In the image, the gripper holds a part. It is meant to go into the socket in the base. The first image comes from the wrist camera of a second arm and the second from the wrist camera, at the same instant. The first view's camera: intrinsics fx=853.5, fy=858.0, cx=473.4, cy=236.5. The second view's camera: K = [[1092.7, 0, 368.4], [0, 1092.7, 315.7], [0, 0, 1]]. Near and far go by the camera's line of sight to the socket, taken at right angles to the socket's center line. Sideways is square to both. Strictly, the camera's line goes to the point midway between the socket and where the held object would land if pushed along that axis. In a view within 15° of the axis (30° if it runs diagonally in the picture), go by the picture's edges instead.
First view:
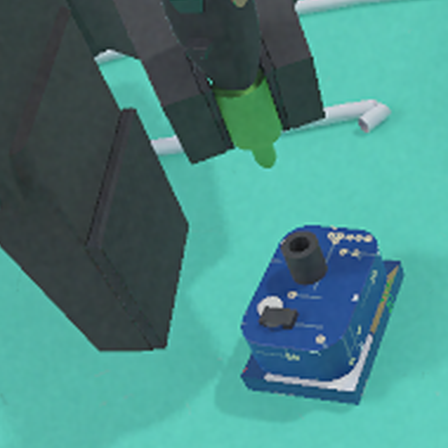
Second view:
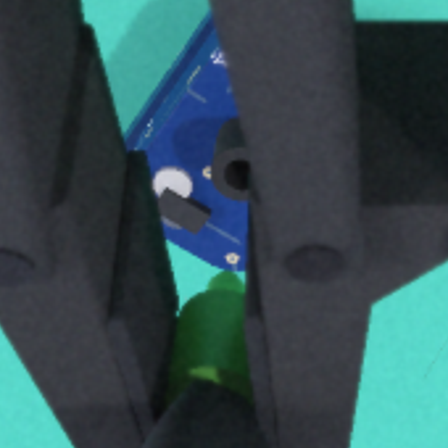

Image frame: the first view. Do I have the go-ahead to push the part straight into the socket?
Yes. It's lined up and straight, so slide it straight in.
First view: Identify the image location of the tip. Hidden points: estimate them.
(268, 164)
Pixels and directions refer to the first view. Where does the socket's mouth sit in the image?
(299, 244)
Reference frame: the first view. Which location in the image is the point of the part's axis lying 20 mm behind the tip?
(240, 89)
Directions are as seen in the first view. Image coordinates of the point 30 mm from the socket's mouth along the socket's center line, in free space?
(261, 148)
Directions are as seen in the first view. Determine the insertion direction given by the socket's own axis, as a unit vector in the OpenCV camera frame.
[0.11, 0.67, 0.73]
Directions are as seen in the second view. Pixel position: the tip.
(227, 279)
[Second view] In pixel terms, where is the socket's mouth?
(241, 175)
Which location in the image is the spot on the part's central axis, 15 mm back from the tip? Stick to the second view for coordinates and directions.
(218, 358)
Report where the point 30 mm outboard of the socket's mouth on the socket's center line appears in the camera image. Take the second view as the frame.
(223, 301)
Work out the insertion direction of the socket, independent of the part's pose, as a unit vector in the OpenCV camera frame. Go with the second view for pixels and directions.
[-0.02, -0.61, 0.79]
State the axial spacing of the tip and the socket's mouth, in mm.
25.4
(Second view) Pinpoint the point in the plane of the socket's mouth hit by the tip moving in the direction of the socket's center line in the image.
(242, 174)
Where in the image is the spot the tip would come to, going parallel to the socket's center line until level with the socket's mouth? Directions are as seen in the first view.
(299, 244)
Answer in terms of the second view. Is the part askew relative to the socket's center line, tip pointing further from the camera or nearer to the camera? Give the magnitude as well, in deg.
1° nearer
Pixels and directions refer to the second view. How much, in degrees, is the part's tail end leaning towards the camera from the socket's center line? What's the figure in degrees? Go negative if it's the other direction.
-1
